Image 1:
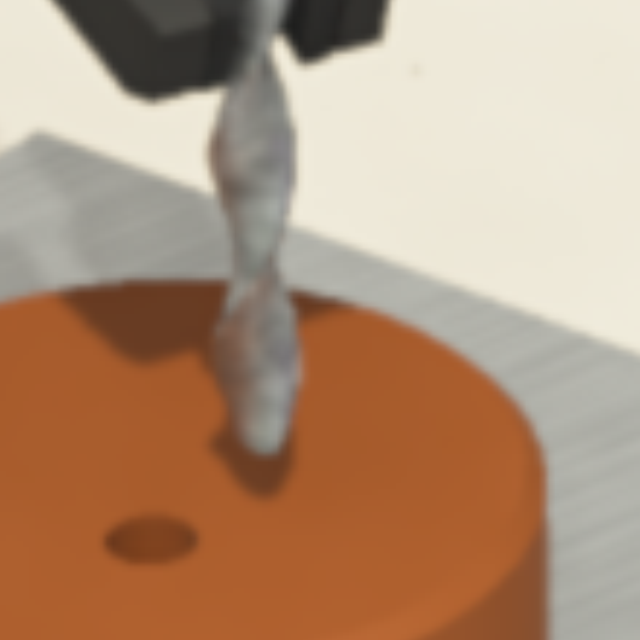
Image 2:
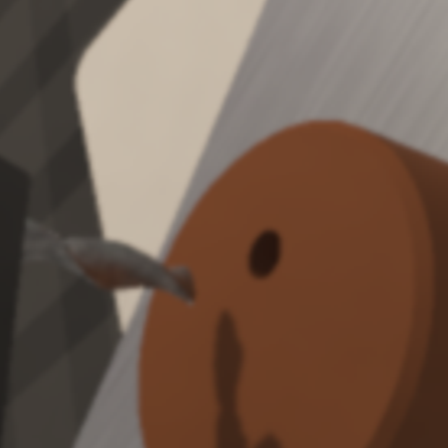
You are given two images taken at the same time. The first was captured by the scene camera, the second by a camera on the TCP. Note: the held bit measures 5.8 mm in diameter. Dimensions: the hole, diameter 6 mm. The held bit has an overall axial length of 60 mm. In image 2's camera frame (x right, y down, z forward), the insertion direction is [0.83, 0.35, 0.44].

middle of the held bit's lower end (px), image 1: (256, 433)
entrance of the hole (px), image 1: (151, 540)
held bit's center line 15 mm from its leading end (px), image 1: (253, 224)
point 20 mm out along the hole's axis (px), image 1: (136, 266)
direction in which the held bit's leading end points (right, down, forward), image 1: [-0.03, 0.76, 0.65]
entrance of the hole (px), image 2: (264, 254)
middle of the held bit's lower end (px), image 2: (187, 285)
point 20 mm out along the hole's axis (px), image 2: (124, 208)
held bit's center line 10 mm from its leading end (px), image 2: (115, 266)
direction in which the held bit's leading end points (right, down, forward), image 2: [0.84, 0.32, 0.44]
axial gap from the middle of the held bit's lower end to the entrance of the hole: 5.8 mm
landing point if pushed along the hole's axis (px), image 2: (226, 297)
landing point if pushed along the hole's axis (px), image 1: (259, 511)
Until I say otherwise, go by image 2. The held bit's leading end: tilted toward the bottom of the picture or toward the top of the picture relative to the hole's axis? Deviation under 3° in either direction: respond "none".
none
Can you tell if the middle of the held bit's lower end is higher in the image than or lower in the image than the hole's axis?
lower
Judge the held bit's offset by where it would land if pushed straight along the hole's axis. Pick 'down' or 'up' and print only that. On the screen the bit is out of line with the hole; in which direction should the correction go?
up
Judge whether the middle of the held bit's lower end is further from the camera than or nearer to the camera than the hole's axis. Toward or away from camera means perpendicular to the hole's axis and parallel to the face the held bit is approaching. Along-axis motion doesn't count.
further
